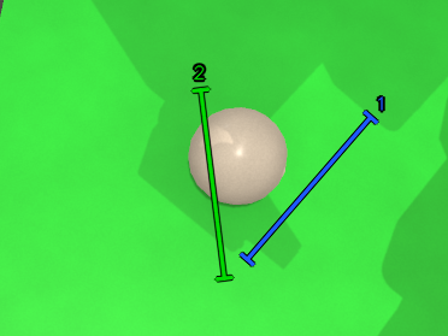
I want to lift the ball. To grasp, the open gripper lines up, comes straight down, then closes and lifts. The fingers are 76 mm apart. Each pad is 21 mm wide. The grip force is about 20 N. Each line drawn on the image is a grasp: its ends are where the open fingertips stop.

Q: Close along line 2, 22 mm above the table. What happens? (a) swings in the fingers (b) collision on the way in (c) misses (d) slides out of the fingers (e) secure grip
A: e
